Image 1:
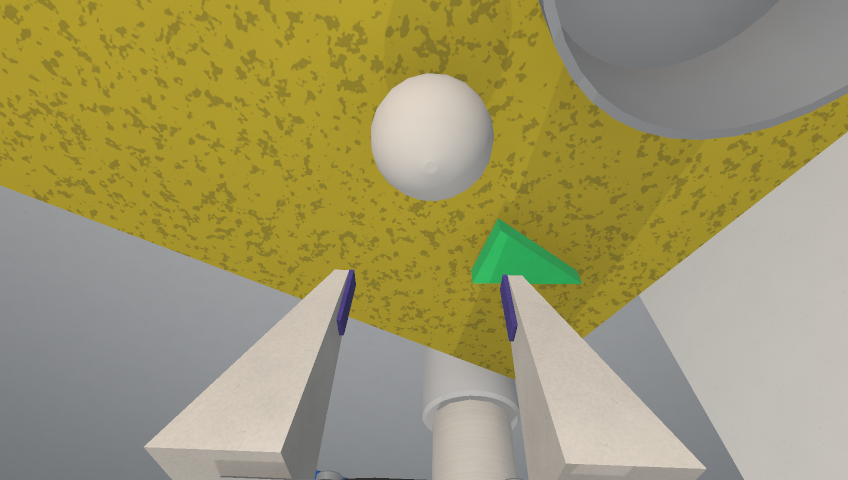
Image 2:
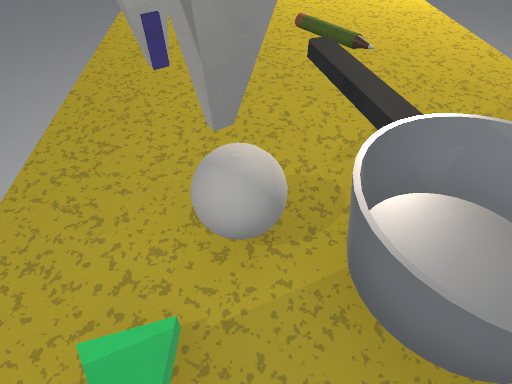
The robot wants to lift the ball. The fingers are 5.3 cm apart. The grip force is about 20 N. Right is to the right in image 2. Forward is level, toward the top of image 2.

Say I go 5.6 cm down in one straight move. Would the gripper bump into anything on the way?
No.
